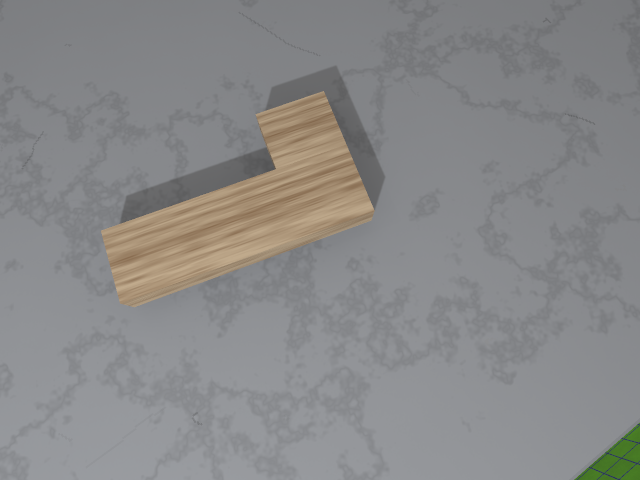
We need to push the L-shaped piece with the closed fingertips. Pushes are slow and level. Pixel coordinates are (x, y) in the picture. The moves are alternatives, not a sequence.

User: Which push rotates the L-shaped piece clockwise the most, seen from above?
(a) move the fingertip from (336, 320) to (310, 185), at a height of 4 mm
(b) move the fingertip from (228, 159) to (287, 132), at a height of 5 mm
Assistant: (b)

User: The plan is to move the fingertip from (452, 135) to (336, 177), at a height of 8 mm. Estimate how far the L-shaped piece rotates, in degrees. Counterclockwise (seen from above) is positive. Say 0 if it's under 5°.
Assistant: 0

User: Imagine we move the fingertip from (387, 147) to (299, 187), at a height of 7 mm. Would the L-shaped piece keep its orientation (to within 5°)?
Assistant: Yes
